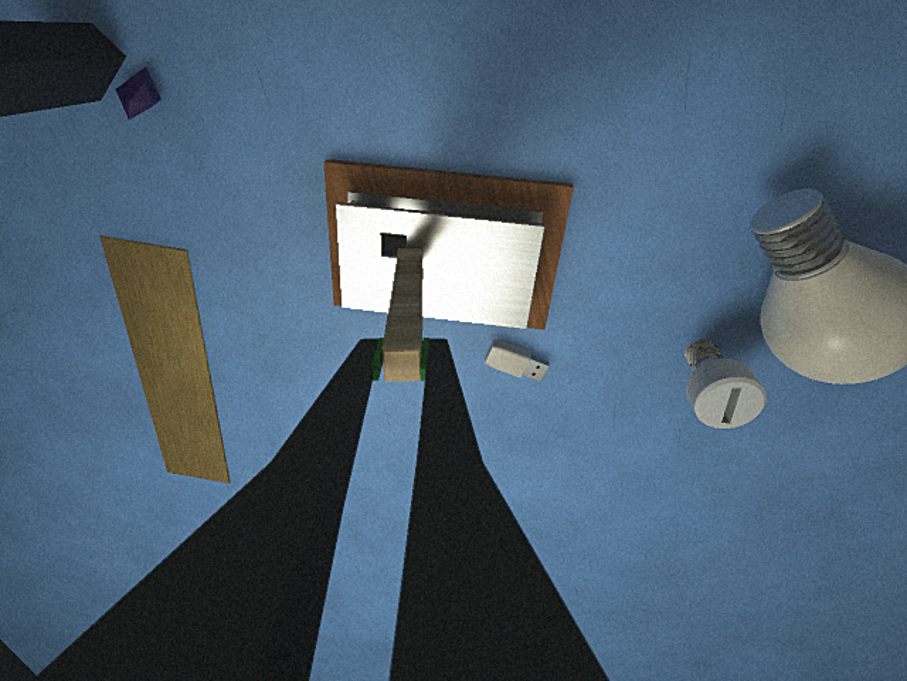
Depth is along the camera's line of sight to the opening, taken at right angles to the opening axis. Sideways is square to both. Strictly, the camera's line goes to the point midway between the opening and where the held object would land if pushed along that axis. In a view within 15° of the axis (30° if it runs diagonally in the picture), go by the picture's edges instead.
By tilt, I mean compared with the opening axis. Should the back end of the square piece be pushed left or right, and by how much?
Left, 6.3°
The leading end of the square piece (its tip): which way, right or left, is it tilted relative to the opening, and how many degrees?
Left, 6.3°
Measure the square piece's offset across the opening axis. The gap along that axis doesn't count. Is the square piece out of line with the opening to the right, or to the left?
right
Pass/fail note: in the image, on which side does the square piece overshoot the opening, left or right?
Right
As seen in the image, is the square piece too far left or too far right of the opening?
Too far right
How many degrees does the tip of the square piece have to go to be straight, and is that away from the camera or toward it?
7.6°, toward the camera
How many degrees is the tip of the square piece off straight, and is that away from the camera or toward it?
7.6°, away from the camera
